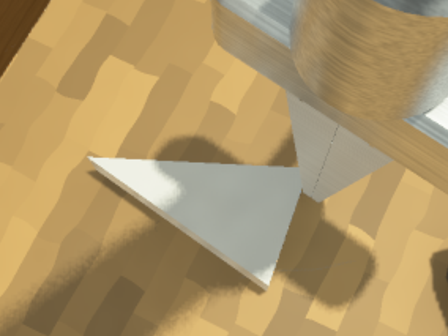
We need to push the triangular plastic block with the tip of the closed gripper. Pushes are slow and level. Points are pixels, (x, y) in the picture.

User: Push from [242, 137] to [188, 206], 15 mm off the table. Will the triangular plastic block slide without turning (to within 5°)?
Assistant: No.
